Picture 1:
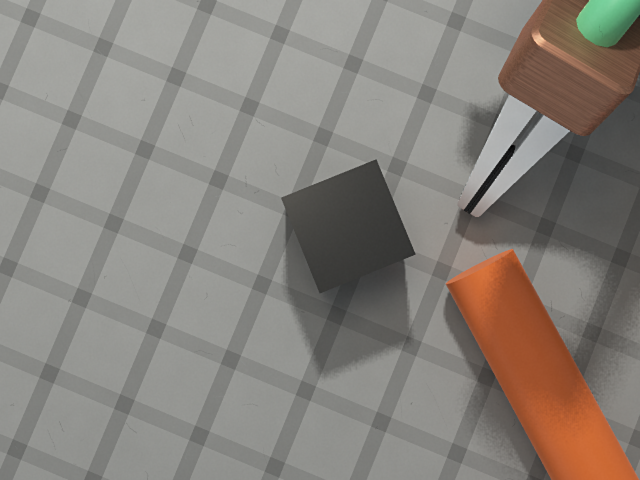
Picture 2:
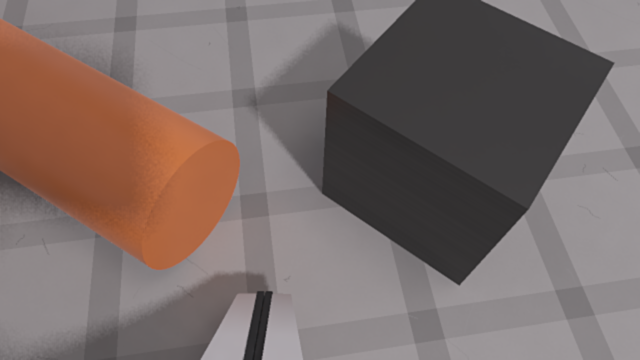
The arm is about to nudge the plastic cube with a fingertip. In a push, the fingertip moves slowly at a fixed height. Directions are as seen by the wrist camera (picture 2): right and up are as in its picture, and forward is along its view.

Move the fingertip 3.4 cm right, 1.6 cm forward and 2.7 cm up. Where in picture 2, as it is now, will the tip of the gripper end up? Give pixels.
[407, 185]

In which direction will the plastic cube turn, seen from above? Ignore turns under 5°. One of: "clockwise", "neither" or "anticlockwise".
neither

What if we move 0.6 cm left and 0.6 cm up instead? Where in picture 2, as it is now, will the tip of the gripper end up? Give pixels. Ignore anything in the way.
[239, 281]

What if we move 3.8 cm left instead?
[92, 306]

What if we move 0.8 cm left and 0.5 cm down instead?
[231, 328]
